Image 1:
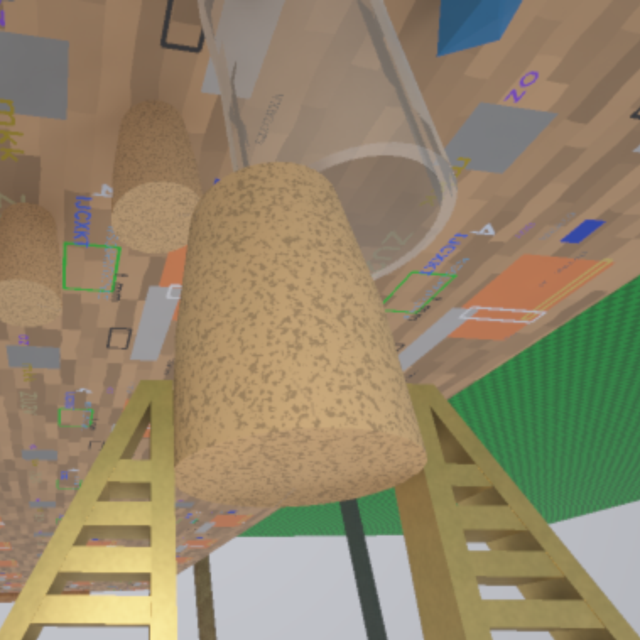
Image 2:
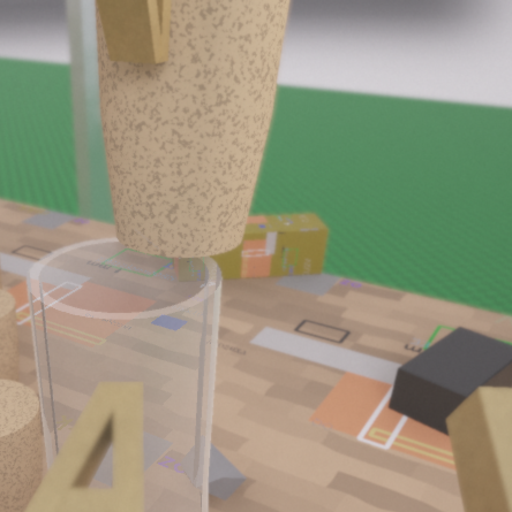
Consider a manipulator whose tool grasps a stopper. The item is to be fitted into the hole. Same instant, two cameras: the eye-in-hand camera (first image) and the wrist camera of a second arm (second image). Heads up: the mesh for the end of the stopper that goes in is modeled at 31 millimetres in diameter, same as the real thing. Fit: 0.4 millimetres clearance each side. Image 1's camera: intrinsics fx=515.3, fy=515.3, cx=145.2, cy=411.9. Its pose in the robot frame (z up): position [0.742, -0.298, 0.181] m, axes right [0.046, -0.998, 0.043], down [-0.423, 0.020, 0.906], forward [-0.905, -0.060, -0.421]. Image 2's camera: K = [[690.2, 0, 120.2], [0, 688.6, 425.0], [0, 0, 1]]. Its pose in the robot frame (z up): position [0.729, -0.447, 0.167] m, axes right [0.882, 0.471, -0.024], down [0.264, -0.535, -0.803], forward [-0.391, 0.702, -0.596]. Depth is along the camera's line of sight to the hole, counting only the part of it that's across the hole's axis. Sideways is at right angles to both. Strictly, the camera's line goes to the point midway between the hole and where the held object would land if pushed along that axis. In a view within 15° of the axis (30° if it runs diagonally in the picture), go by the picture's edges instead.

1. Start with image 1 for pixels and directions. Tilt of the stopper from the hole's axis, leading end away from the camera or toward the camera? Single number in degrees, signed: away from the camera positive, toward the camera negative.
1
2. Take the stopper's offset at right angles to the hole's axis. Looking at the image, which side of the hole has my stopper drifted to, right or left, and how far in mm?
Left, 13.3 mm
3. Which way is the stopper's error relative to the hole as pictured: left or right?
Left
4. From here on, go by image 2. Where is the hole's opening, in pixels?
(123, 273)
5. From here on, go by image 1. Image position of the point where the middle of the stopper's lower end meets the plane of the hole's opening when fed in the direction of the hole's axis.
(260, 215)
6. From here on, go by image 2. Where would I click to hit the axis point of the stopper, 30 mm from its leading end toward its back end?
(187, 67)
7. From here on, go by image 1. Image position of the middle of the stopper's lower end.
(262, 224)
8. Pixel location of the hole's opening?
(345, 230)
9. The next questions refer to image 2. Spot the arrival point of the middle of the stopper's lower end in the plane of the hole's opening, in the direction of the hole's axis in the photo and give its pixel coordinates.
(178, 245)
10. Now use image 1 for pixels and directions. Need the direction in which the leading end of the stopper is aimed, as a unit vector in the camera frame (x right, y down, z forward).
[0.01, -0.90, 0.43]
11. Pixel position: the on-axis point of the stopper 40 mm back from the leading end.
(287, 437)
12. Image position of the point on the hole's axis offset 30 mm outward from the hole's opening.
(384, 373)
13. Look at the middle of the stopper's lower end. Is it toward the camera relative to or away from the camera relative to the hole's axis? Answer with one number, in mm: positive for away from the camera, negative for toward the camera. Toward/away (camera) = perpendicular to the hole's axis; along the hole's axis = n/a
-10.9
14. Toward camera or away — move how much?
10.9 mm away from the camera.
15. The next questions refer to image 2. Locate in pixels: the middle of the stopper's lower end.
(179, 235)
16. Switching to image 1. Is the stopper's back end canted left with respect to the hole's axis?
yes
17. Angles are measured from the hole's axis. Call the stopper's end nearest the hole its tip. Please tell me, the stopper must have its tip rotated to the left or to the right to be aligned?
To the left.
